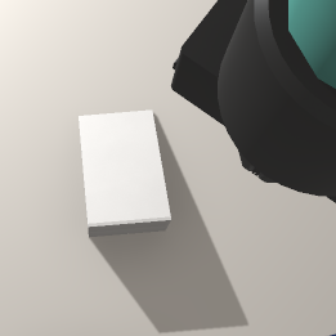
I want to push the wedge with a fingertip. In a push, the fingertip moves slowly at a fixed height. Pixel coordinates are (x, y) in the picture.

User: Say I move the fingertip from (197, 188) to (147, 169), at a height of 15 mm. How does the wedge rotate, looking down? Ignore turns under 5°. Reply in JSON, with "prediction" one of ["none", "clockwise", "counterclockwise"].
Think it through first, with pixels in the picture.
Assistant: In the picture, it goes mostly left.
The center of mass is at (123, 185).
The push's line passes above the center of mass.
Pushing left, above the center of mass, turns it counterclockwise.
Answer: {"prediction": "counterclockwise"}
